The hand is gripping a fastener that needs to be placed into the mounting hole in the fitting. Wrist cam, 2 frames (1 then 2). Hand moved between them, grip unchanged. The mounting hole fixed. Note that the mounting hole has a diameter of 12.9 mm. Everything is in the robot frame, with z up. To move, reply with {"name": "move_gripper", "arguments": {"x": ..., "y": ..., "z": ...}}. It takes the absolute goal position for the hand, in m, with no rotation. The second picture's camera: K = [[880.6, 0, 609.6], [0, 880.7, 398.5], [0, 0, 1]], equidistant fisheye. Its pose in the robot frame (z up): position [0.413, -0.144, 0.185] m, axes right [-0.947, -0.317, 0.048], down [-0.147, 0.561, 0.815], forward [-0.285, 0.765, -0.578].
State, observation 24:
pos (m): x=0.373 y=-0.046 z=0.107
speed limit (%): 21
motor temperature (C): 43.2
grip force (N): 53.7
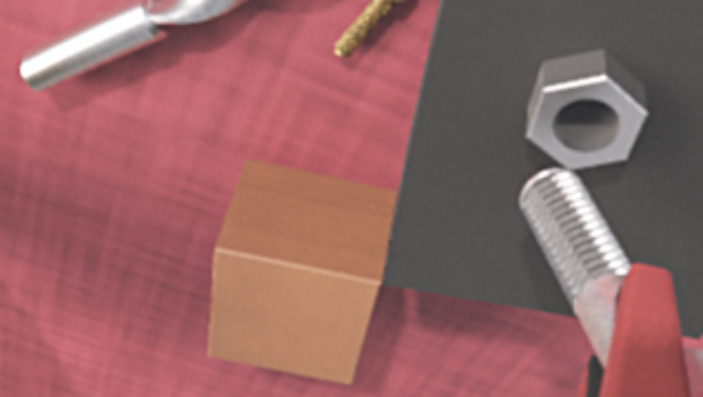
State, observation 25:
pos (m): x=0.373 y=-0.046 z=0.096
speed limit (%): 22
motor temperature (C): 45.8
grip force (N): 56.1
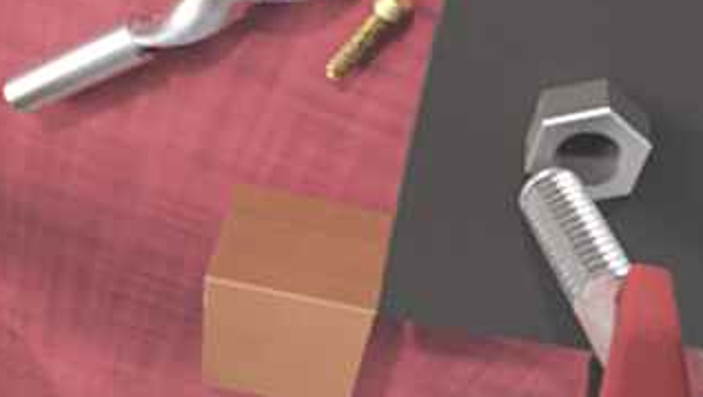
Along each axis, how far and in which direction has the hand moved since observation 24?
x=0.000 y=0.000 z=-0.011
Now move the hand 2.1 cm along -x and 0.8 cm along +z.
{"name": "move_gripper", "arguments": {"x": 0.352, "y": -0.046, "z": 0.104}}
